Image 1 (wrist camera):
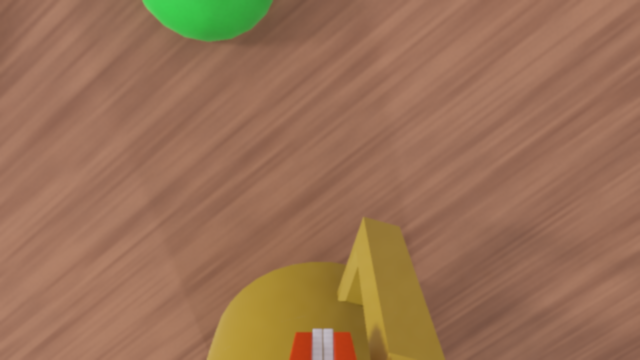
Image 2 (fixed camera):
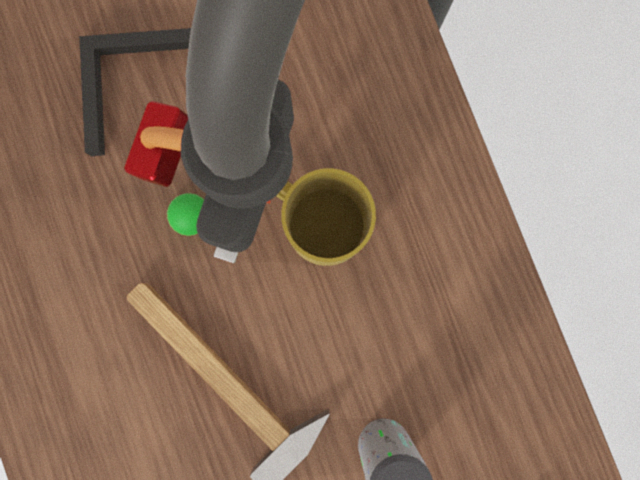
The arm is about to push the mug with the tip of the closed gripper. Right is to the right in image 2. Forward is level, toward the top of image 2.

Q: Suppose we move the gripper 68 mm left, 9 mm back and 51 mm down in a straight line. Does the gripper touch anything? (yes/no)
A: no
